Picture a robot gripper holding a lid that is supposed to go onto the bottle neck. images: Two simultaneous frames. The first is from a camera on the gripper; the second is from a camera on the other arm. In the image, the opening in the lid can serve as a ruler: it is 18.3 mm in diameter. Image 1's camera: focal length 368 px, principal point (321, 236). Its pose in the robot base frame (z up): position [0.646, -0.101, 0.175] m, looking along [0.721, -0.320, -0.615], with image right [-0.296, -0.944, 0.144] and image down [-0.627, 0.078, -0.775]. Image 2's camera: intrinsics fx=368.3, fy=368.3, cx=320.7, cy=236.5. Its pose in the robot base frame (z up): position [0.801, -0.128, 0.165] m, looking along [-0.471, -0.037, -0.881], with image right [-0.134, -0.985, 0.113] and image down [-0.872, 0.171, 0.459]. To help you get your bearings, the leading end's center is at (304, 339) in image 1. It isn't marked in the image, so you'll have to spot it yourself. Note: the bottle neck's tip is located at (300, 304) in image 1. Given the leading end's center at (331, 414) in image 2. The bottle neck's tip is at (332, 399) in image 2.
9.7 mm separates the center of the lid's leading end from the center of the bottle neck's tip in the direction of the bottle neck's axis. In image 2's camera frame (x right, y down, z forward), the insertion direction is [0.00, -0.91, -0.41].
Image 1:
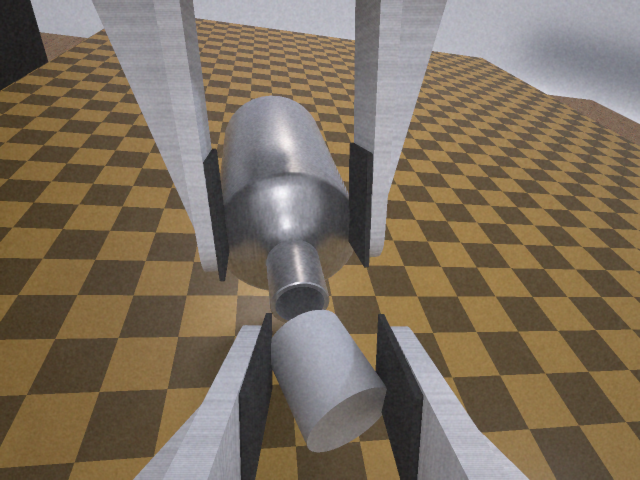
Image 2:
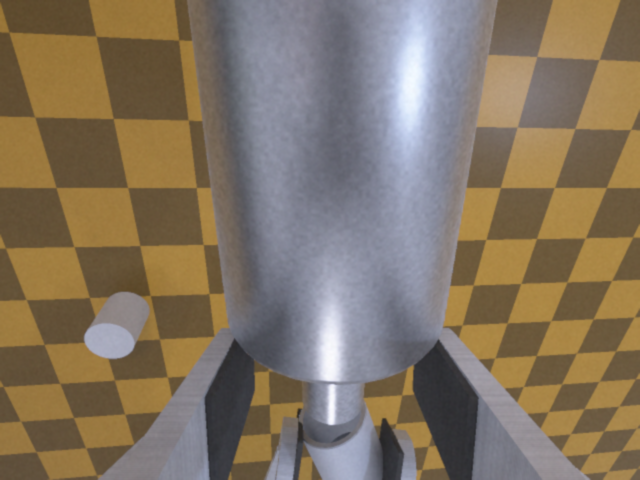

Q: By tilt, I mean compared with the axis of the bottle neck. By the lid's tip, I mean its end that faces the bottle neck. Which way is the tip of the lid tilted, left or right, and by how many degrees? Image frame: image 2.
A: Left, 17 degrees
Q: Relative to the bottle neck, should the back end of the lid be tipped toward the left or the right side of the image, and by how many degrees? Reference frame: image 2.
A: Toward the left side, 17 degrees
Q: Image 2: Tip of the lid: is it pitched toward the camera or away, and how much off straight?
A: Toward, 2°
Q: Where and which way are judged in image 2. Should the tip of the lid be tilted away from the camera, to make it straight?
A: Yes
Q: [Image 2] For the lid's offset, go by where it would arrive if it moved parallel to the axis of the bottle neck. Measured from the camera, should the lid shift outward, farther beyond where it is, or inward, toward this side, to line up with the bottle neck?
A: Inward
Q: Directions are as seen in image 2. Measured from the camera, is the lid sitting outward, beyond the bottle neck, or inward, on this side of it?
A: Outward
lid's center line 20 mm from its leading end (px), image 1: (340, 403)
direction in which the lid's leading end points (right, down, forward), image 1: [-0.46, -0.54, 0.71]
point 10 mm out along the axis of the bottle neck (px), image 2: (332, 424)
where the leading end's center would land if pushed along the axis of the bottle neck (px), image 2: (331, 390)
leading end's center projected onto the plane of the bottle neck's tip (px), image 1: (299, 312)
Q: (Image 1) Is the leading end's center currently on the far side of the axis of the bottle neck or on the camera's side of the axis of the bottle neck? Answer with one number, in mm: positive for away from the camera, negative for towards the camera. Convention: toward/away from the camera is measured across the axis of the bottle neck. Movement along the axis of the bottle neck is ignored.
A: +3
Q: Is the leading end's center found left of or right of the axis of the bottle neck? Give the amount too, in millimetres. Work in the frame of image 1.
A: 0 mm
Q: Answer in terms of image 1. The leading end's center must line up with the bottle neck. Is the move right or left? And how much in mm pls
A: 0 mm
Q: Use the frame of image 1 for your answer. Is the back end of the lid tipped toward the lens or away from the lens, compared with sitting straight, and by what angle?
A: Away from the lens, 3°
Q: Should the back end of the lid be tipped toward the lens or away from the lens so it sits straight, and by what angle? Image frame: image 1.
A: Toward the lens, 3°
